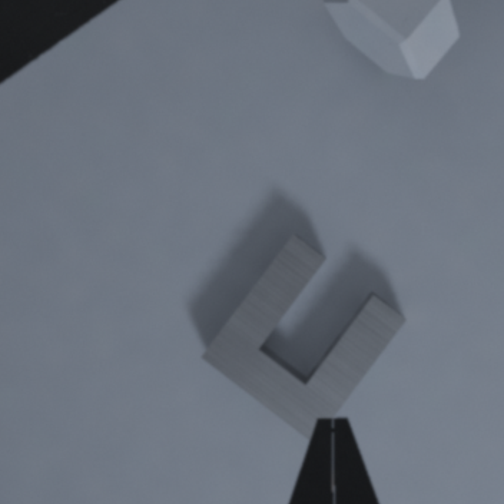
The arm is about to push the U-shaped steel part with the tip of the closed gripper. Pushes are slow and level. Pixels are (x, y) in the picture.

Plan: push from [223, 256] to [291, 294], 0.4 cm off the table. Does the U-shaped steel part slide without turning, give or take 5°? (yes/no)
no

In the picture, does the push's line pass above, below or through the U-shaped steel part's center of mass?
Above it

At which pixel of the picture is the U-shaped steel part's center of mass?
[298, 342]

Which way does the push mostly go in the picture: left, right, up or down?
right
